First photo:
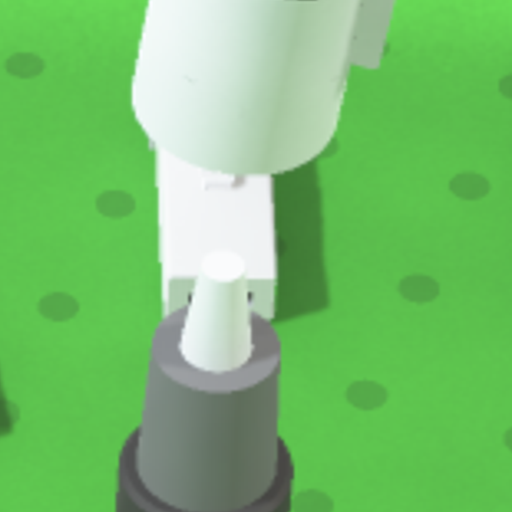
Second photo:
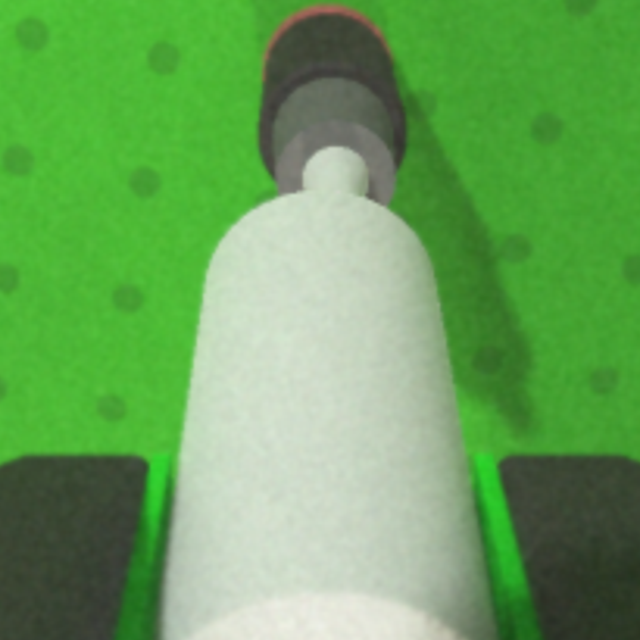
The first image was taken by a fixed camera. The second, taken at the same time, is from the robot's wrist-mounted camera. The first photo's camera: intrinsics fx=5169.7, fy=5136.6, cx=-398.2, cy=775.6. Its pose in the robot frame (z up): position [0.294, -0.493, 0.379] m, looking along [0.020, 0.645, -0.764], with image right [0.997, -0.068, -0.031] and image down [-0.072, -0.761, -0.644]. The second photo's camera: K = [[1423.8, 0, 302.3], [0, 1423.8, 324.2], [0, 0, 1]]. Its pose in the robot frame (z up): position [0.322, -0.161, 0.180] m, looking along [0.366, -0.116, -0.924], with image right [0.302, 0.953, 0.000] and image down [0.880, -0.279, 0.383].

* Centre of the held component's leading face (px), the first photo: (233,105)
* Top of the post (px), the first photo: (223,265)
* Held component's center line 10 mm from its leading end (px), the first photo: (252,19)
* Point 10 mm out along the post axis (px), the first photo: (230,182)
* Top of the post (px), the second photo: (338,211)
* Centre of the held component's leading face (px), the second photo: (320,295)
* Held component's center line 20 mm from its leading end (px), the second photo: (322,438)
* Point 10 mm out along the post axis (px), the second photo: (341,249)
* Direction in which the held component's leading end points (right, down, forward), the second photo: [0.00, -0.47, 0.88]
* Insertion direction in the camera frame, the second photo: [0.00, -0.38, 0.92]
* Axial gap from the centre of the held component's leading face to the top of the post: 20.7 mm
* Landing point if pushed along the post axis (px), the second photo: (317,211)
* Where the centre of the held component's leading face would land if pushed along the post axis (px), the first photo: (219,279)
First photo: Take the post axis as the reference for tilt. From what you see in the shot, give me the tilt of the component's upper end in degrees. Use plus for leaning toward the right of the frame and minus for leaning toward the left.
5°
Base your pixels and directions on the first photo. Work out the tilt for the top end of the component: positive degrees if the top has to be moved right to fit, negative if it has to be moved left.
-5°
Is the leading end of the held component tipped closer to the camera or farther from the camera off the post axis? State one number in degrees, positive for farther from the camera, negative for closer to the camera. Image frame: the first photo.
+1
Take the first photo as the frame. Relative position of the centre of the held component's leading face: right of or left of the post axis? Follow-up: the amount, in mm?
0.2 mm left
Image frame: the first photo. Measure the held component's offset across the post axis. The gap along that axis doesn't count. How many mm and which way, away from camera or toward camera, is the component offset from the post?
1.8 mm toward the camera.
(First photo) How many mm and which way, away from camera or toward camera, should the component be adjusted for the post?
1.8 mm away from the camera.
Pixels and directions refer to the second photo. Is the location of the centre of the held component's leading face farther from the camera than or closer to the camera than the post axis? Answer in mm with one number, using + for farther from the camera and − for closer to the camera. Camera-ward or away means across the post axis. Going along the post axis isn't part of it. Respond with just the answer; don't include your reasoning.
-0.1
